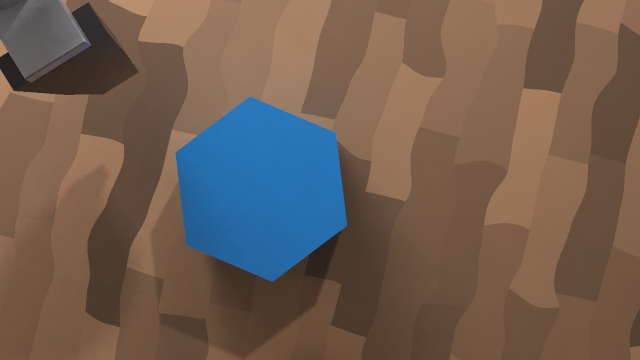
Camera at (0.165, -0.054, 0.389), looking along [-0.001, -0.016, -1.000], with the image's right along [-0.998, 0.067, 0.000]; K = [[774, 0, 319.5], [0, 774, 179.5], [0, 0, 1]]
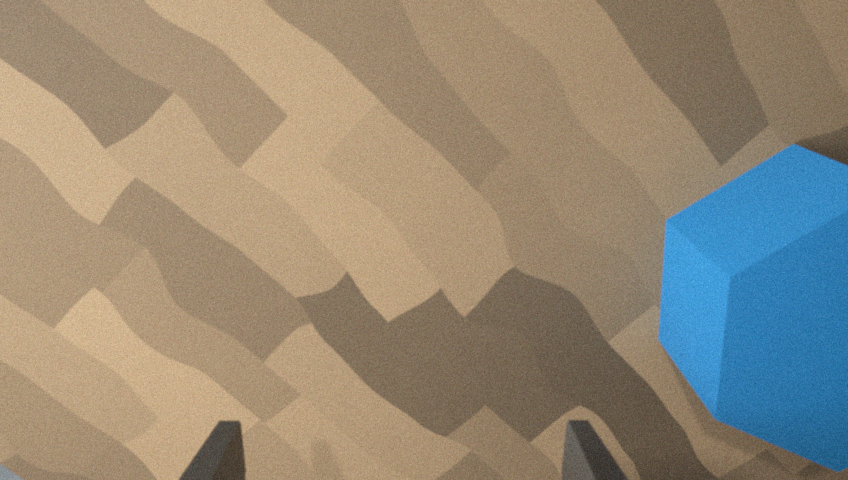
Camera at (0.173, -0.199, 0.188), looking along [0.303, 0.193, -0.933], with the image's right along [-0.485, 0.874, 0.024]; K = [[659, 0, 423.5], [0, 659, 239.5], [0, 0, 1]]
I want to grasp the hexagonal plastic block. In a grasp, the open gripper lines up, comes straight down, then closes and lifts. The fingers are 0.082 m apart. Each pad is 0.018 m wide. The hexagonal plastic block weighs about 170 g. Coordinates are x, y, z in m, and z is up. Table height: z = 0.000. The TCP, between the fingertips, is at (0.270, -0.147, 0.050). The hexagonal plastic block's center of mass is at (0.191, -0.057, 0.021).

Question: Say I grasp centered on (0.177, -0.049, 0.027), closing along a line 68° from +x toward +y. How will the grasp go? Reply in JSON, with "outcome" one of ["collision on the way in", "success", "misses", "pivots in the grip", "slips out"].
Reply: {"outcome": "success"}
